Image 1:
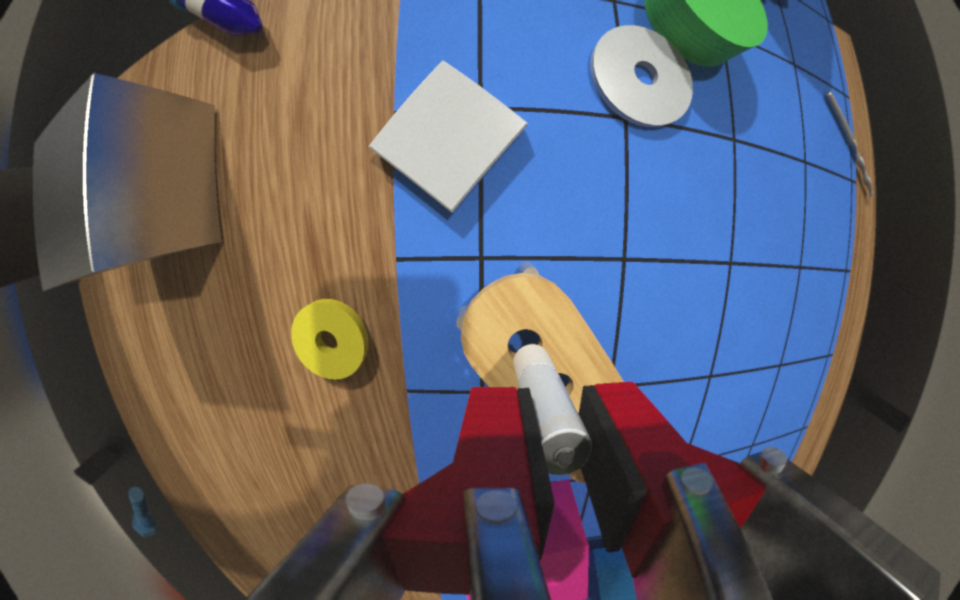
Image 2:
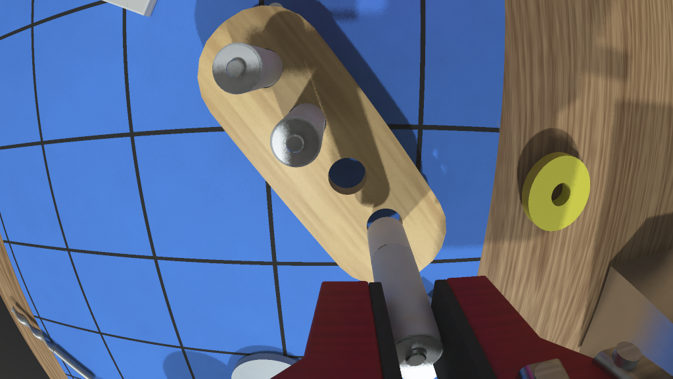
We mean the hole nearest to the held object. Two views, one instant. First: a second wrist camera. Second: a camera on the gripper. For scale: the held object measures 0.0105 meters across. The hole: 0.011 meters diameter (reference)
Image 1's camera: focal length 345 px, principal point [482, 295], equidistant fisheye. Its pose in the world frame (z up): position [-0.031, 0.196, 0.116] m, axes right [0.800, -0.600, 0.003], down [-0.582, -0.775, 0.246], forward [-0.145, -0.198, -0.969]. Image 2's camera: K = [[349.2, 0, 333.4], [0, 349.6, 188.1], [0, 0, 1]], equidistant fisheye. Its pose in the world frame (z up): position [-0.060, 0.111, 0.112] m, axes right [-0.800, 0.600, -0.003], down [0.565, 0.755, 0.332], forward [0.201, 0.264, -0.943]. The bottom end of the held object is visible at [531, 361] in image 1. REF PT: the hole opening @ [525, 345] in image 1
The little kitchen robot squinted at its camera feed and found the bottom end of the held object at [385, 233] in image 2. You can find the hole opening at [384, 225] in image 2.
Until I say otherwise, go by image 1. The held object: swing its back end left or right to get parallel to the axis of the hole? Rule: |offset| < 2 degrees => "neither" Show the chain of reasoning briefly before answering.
Tip at [531, 361]
30 mm back along its center line: [550, 414]
If it were straight, that would be at [549, 420]
The difference has a component of 2.6 px right
At about 4.77 px/mm, that's 2.6 / 4.77 = 0.5 mm
Its back end leans asin(0.5 / 30) = 1° that way, so its tip points left
Answer: neither
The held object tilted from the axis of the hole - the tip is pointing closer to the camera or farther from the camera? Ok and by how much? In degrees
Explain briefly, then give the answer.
Tip at [531, 361]
30 mm back along its center line: [550, 414]
If it were straight, that would be at [549, 420]
The difference has a component of 5.2 px closer to the camera
At about 3.75 px/mm, that's 5.2 / 3.75 = 1.4 mm
Its back end leans asin(1.4 / 30) = 3° that way, so its tip points farther from the camera
Answer: farther, 3 degrees
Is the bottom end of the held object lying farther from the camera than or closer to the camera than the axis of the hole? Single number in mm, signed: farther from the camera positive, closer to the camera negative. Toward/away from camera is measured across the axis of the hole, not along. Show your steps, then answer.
Image 1: tip at [531, 361], hole at [525, 345]
Image 2: tip at [385, 233], hole at [384, 225]
Let g be the gap along the axis, d the offset away from image 1's camera, and s the offset to the right in image 1
s ≈ 0.4 mm
In image 1 it looks 4.8 mm out along the axis: 0.4 g + 0.92 d = 4.8
In image 2 it looks 2.1 mm out along the axis: 0.45 g - 0.89 d = 2.1
Solving: g = 8.1 mm, d = 1.7 mm
Answer: +1.7
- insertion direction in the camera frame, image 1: [0.00, -0.25, 0.97]
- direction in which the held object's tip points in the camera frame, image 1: [-0.01, -0.20, 0.98]
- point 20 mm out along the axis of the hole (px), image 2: [395, 259]
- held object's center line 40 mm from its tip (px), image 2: [411, 339]
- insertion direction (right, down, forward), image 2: [0.00, -0.33, 0.94]
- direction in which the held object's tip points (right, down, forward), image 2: [0.01, -0.38, 0.93]
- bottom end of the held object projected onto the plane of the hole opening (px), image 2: [382, 220]
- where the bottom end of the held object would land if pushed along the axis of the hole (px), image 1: [527, 350]
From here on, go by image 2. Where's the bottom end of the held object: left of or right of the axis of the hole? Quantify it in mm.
left, 0.4 mm
